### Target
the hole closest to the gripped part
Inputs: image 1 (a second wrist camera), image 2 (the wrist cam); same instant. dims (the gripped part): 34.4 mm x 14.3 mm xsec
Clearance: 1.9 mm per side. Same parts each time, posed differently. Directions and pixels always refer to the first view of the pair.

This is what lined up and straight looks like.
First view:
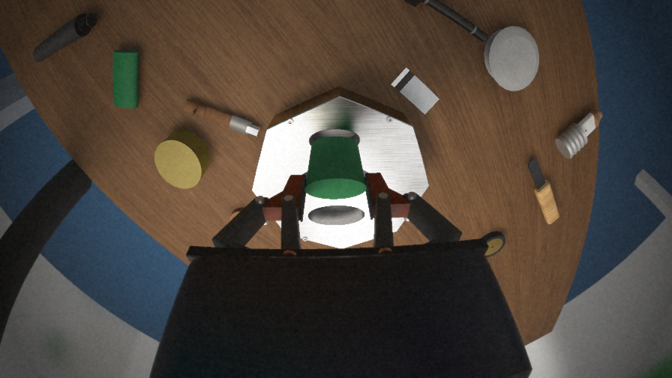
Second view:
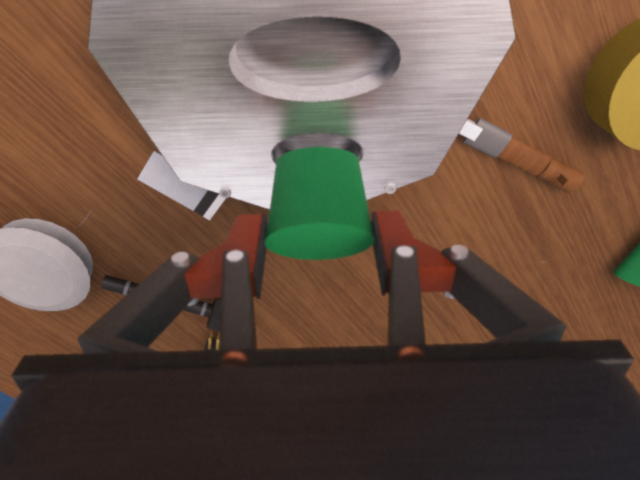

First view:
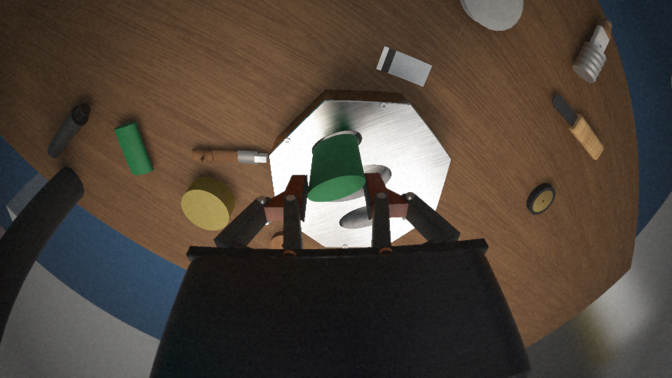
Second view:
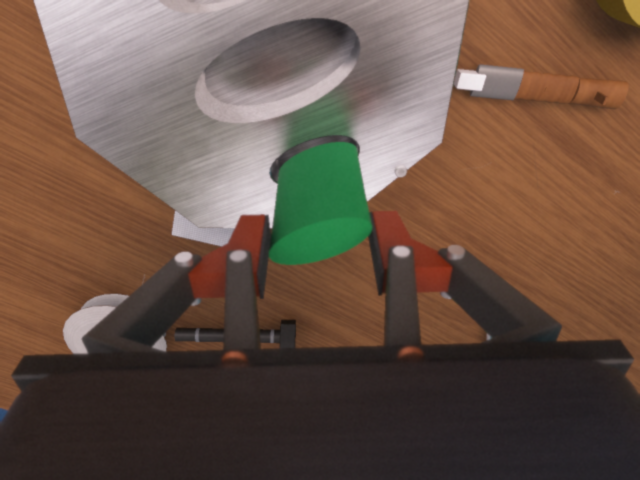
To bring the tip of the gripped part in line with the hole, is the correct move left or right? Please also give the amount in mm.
Right, 1.4 mm
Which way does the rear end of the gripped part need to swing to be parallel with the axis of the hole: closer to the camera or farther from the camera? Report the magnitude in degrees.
0°
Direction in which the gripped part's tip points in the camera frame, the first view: [-0.02, -0.59, 0.81]

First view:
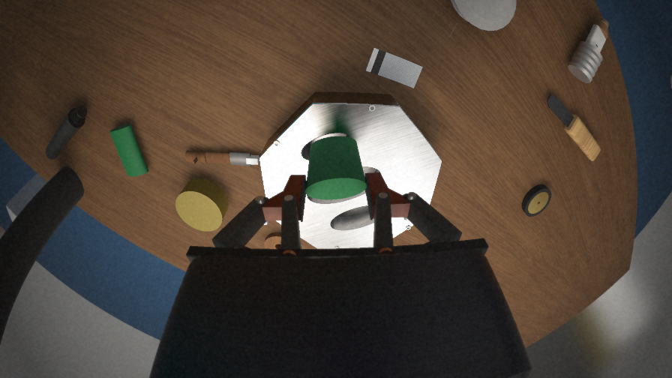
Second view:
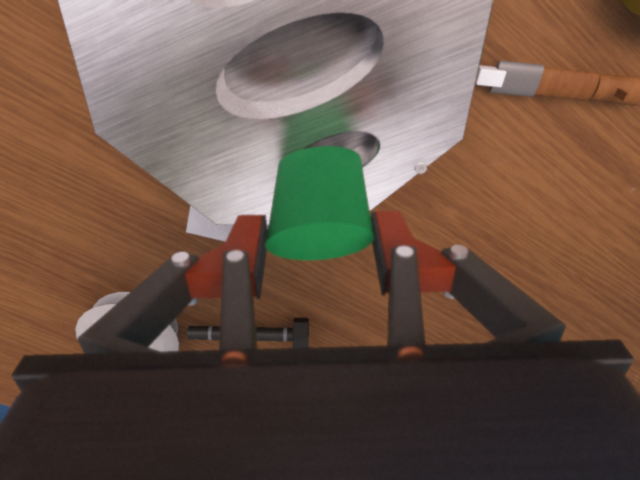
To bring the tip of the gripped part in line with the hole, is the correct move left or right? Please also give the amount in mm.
Left, 5.9 mm
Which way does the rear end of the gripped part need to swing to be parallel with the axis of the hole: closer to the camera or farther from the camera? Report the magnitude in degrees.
0°
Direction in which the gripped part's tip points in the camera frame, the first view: [-0.03, -0.58, 0.81]

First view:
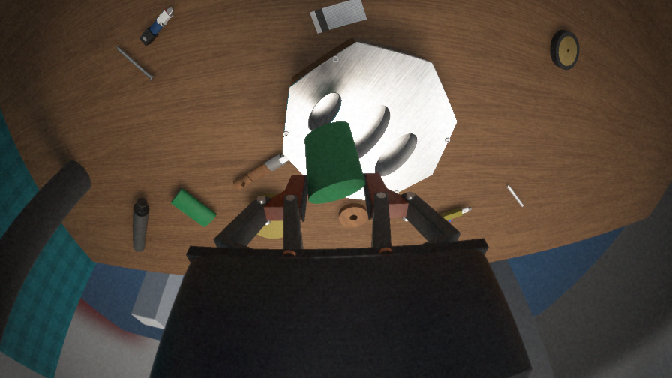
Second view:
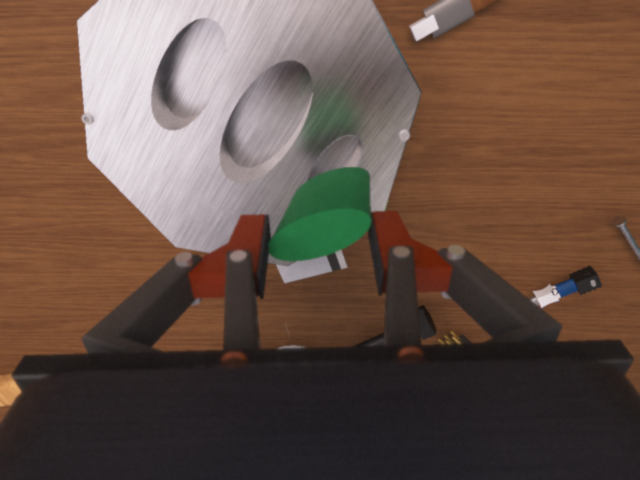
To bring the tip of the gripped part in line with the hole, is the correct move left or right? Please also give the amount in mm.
Left, 1.2 mm
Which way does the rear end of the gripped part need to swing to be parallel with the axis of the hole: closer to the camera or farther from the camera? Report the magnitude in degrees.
Closer, 10°
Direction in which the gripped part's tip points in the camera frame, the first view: [-0.13, -0.75, 0.64]
